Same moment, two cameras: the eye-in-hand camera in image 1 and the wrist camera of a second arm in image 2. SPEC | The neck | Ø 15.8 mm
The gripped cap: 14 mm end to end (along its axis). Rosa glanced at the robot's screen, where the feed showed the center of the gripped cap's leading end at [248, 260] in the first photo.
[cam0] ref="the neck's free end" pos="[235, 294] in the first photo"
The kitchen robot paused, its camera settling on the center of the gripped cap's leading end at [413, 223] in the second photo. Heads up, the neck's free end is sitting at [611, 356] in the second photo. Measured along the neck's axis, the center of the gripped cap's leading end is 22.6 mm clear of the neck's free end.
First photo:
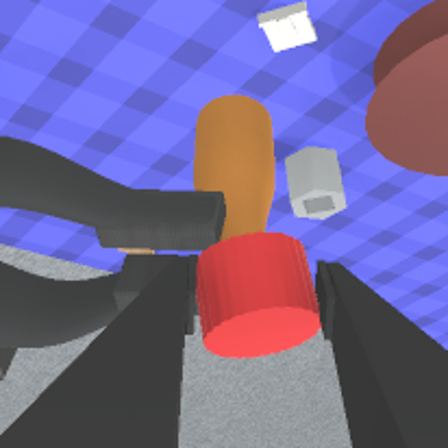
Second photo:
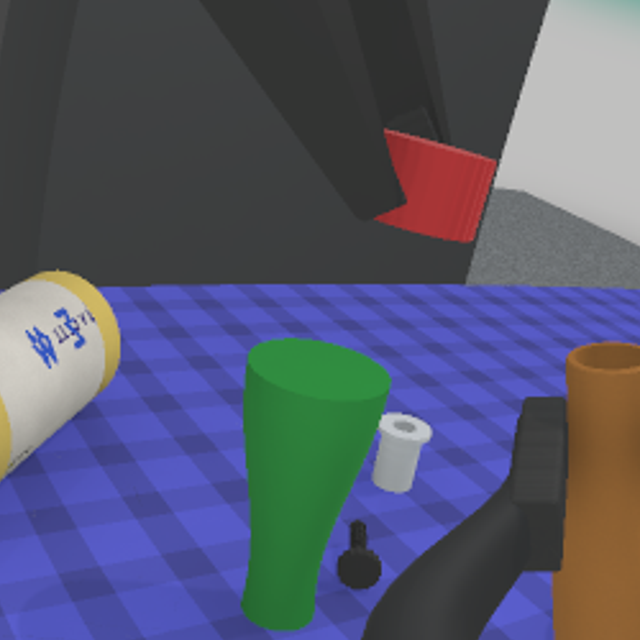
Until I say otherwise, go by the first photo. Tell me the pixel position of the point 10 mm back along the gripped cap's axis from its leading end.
[258, 310]
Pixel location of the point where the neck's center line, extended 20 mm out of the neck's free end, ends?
[235, 367]
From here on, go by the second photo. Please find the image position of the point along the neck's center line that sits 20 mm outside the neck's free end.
[611, 243]
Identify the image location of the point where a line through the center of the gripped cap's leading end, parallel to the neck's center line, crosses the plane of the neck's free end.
[421, 345]
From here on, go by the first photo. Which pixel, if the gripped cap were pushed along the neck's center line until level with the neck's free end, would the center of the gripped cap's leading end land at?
[246, 182]
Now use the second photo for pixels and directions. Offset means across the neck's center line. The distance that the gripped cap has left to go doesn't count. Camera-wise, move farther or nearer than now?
Nearer
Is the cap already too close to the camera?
No
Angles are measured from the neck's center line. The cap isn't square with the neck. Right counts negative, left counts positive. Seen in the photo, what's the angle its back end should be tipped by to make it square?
18.8°
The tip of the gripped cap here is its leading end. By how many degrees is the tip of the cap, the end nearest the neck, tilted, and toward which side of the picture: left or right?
18.8° to the left
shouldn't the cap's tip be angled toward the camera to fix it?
no
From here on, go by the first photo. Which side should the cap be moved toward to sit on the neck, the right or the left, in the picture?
left
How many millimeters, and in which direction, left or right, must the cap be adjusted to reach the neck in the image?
3 mm, left
